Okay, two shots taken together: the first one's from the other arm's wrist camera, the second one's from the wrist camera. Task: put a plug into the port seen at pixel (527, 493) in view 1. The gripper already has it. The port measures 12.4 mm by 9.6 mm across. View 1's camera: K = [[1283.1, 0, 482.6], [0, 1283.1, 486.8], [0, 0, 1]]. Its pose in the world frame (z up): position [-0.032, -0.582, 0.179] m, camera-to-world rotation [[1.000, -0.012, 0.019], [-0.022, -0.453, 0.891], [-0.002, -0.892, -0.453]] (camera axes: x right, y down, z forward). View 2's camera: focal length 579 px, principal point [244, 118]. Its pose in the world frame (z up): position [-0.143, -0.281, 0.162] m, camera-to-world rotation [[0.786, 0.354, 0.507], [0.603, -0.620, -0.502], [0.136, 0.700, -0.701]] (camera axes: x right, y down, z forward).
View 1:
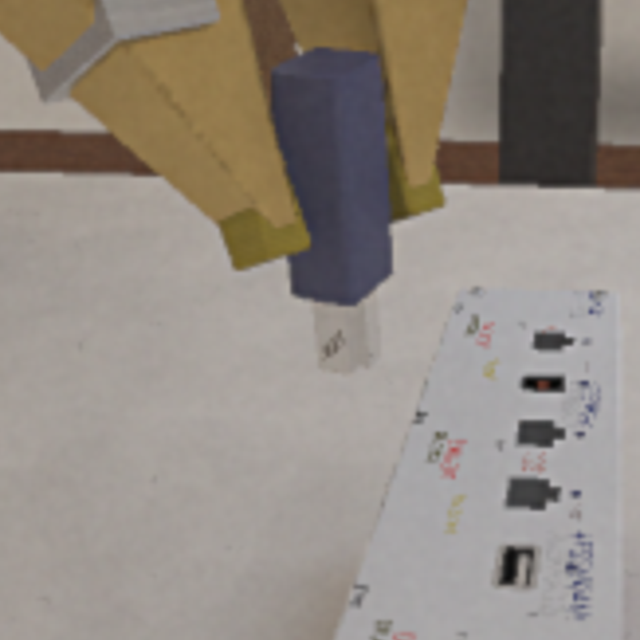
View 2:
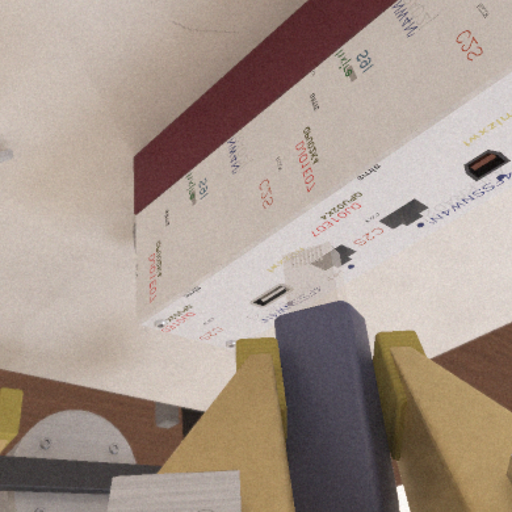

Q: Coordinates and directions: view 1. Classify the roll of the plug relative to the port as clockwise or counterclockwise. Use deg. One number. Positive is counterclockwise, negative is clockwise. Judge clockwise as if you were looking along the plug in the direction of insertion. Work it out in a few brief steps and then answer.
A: Across its tip, its midline runs from [328, 355] to [370, 363]
Matched to the port, that would run from [326, 358] to [372, 359]
So it's rolled about 17° clockwise
Final answer: -17

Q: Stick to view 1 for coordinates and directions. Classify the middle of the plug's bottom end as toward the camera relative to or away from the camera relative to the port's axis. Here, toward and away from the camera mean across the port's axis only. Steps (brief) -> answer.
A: View 1: tip at [349, 359], port at [527, 493]
View 2: tip at [310, 253], port at [333, 257]
Let g be the gap along the axis, d the offset away from view 1's camera, and s the offset to the right in view 1
s ≈ -31.9 mm
In view 1 it looks 24.4 mm out along the axis: 0.89 g + 0.46 d + 0.04 s = 24.4
In view 2 it looks -4.7 mm across the axis (right is positive): 0.78 d + 0.63 s = -4.7
Solving: g = 18.6 mm, d = 19.7 mm
Final answer: away

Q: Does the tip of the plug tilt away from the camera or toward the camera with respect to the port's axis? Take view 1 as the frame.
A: away
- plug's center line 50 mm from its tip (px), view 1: [327, 88]
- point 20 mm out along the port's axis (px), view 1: [528, 389]
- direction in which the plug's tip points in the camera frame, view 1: [0.01, 0.83, 0.56]
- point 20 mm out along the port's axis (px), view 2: [351, 321]
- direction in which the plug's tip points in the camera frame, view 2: [-0.05, -0.76, 0.64]
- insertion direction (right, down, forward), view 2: [-0.14, -0.70, 0.70]
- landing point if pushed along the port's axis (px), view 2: [294, 190]
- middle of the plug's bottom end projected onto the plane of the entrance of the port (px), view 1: [354, 449]

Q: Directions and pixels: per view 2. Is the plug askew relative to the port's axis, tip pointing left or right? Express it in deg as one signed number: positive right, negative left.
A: 6

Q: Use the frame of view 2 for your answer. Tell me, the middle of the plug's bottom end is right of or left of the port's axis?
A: left

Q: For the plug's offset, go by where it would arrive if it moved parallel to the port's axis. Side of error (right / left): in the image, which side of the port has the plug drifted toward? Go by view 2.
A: Left
